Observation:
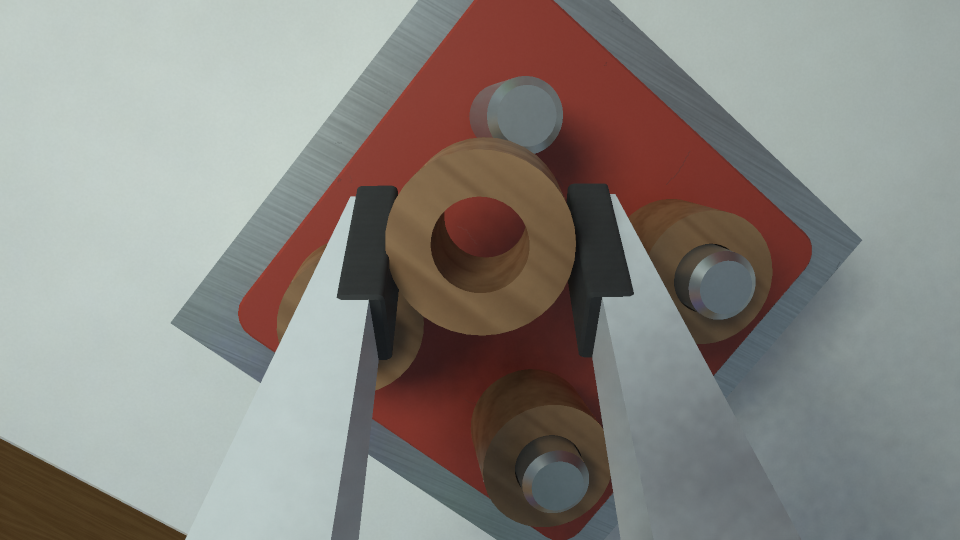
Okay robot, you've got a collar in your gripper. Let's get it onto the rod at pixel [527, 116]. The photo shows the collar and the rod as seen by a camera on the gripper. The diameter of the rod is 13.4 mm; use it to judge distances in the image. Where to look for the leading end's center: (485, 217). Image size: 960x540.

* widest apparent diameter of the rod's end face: 62 px
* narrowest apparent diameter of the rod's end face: 59 px
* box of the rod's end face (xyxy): [497, 84, 556, 146]
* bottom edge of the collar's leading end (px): (485, 293)
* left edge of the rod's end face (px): (497, 116)
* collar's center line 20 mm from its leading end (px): (480, 244)
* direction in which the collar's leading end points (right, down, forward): [0.04, -0.26, 0.96]
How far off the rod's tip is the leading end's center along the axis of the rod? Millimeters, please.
Can't tell exactly from nearly end-on: roughly 0 to 9 mm. A look from the side would help.
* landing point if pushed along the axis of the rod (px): (483, 215)
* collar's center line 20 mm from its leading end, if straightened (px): (505, 236)
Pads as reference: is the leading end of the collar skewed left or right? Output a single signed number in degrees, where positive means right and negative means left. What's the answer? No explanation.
3
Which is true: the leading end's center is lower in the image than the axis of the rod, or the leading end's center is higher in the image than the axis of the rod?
lower
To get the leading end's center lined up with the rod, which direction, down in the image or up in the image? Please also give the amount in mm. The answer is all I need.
up, 16.9 mm
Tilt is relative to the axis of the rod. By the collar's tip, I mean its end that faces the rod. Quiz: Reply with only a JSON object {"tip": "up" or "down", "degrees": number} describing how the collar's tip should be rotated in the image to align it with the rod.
{"tip": "down", "degrees": 3}
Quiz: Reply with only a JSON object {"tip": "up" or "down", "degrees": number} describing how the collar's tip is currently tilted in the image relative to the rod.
{"tip": "up", "degrees": 3}
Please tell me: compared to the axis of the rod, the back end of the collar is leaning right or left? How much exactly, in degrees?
left, 10°
